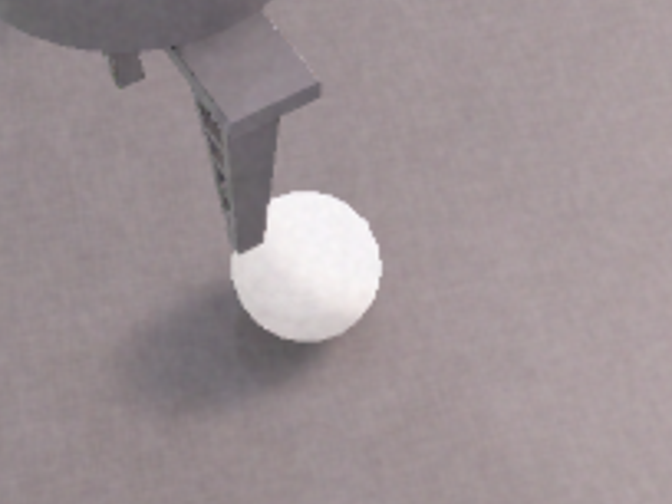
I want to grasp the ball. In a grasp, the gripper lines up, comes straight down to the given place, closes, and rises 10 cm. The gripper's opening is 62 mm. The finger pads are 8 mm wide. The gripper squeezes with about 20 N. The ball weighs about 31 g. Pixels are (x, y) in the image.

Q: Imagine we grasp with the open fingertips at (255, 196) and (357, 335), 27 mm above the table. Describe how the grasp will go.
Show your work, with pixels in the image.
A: Way in: clear.
The fingers overlap it by 19 mm from their tips.
Width at the pads: 44 mm
Once gripped, the pads press on it about 10° from head-on.
Weight: about 31 g
Center of mass: (306, 267), 1 mm horizontally from the middle of where it's gripped
The pads can hold that.
Answer: It's held firmly, and lifts cleanly.
